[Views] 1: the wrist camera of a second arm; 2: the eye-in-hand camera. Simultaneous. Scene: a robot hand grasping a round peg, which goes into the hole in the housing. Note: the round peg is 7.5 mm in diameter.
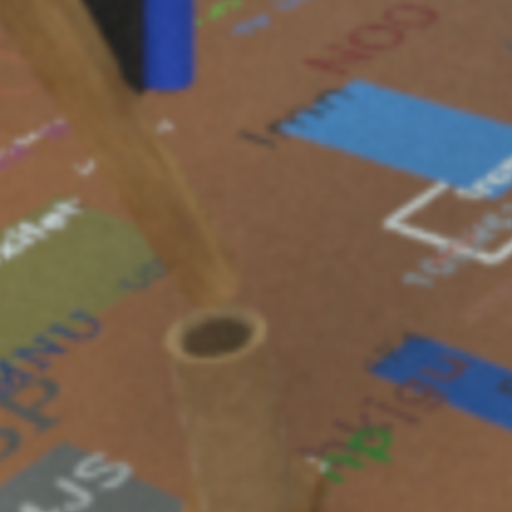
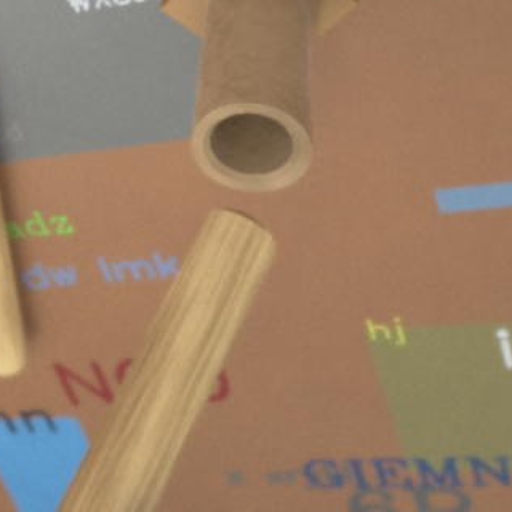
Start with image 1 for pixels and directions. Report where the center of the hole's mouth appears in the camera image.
[215, 334]

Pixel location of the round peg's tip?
[213, 285]

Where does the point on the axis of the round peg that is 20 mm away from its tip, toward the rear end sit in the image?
[152, 187]

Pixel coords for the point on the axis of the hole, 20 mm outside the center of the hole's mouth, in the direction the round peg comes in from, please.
[185, 185]

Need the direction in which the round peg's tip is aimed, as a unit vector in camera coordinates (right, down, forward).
[0.26, 0.32, 0.91]

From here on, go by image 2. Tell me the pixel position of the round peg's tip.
[245, 225]

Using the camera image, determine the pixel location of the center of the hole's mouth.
[250, 148]

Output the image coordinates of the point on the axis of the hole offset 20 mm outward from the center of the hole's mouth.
[244, 301]

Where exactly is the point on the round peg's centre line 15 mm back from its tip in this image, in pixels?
[181, 357]

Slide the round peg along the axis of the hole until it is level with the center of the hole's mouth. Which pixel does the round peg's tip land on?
[248, 168]

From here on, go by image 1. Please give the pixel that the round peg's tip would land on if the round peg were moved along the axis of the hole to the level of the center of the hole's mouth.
[225, 344]

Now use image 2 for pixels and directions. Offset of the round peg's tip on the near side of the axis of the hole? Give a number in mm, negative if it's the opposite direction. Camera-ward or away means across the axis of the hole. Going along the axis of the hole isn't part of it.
-3

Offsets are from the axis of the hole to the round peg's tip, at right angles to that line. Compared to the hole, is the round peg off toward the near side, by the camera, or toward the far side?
Toward the far side, 3 mm.

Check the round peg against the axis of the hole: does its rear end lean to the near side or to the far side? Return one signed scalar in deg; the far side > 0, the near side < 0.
18

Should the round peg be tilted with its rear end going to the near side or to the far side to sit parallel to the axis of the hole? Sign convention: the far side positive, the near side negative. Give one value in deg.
-18

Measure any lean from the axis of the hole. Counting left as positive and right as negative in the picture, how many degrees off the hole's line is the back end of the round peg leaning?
21°

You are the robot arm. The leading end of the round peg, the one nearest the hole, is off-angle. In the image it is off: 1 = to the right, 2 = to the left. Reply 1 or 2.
1

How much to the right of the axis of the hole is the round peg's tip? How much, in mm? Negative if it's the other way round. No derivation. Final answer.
0

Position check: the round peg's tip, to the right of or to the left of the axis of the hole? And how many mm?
0 mm

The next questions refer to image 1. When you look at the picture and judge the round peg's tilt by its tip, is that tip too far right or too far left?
The tip is too far right.

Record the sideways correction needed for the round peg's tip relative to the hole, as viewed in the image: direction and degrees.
Left, 13°
